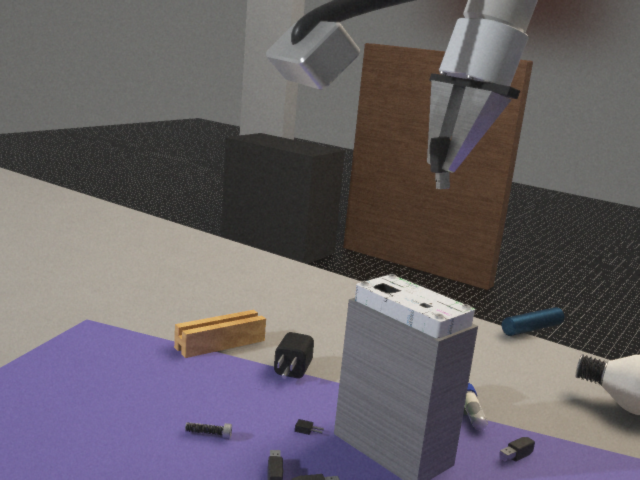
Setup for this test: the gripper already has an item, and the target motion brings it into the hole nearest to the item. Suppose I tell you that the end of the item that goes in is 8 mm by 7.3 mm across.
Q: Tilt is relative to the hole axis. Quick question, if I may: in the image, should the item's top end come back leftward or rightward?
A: It should come back 11° rightward.
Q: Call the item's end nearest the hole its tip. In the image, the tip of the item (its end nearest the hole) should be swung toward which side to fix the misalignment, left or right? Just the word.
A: left
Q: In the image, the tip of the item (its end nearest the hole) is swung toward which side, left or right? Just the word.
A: right
